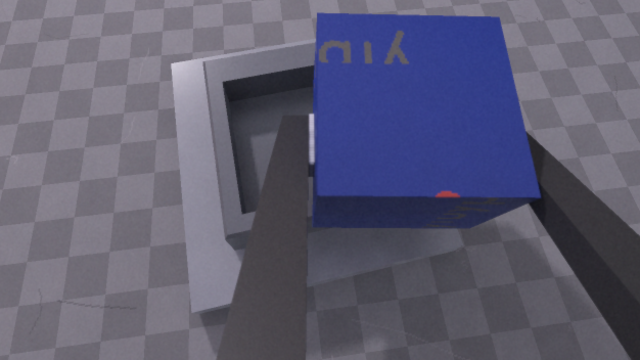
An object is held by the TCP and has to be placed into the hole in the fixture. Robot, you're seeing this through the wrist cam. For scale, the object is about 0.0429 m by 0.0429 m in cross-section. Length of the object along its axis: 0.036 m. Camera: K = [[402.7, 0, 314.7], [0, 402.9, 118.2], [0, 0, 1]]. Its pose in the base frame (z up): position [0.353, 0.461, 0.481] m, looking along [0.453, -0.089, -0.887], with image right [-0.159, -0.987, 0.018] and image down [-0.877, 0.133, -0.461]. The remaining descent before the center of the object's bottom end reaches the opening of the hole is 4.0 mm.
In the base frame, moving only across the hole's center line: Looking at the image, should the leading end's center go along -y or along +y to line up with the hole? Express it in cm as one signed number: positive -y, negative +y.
-2.25
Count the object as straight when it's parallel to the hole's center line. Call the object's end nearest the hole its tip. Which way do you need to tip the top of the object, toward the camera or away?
away
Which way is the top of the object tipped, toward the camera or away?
toward
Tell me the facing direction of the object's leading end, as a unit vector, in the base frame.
[0.06, 0.00, -1.00]
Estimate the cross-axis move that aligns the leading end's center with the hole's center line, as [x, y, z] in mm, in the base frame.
[13.8, 22.5, 0.0]
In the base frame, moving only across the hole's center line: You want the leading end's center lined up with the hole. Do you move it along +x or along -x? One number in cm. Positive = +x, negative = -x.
1.38
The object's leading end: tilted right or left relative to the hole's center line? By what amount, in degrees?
left, 1°
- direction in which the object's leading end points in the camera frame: [-0.03, 0.41, 0.91]
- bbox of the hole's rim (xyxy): [222, 57, 394, 214]
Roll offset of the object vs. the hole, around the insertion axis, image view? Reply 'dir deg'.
cw 13
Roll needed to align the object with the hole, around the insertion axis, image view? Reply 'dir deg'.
ccw 13
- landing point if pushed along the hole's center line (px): (383, 158)
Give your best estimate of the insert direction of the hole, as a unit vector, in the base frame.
[0.00, 0.00, -1.00]
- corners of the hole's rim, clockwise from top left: (222, 81), (353, 57), (394, 180), (241, 214)
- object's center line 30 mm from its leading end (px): (410, 109)
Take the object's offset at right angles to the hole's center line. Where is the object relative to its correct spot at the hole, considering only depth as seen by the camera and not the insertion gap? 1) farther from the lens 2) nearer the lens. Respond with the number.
2
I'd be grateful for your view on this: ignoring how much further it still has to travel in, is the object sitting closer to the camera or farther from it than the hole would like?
closer
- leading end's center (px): (385, 153)
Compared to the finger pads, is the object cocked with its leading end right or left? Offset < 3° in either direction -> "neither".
neither
